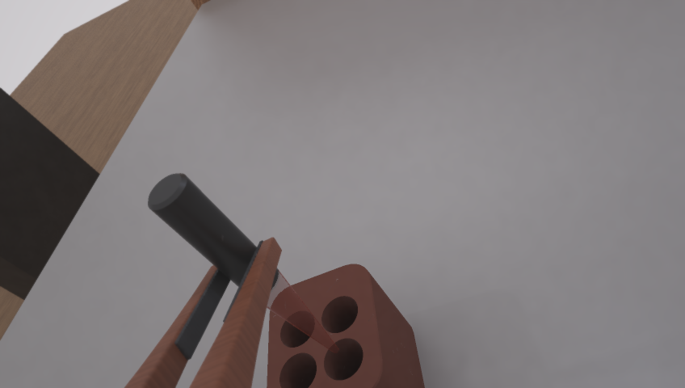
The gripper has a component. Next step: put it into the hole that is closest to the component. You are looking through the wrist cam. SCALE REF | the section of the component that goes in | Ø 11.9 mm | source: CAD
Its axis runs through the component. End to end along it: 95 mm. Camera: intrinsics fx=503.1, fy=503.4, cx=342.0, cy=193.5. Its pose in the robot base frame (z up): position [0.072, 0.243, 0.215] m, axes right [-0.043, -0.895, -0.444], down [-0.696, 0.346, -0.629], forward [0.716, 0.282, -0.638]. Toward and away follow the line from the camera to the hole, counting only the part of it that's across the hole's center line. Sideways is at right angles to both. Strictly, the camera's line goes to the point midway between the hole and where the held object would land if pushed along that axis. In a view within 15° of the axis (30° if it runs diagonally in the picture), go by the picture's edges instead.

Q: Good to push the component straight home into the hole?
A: Yes. It's lined up and straight, so slide it straight in.
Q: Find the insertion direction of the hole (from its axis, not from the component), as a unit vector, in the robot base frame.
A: [0.00, 0.00, -1.00]
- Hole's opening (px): (343, 358)
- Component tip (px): (336, 350)
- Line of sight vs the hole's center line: 37 degrees
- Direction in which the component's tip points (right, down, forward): [0.45, 0.63, 0.64]
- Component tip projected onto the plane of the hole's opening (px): (345, 358)
